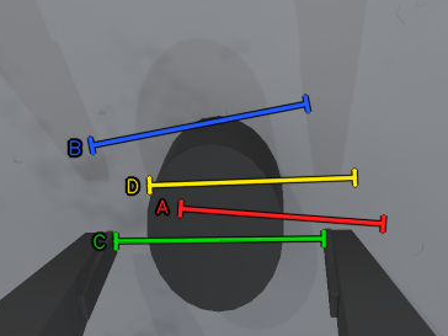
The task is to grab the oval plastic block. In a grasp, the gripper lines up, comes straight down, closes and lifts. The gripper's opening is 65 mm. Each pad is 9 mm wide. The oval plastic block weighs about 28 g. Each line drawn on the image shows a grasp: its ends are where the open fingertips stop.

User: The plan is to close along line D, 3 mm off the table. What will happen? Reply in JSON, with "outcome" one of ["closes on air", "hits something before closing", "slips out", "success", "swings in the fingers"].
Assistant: {"outcome": "success"}
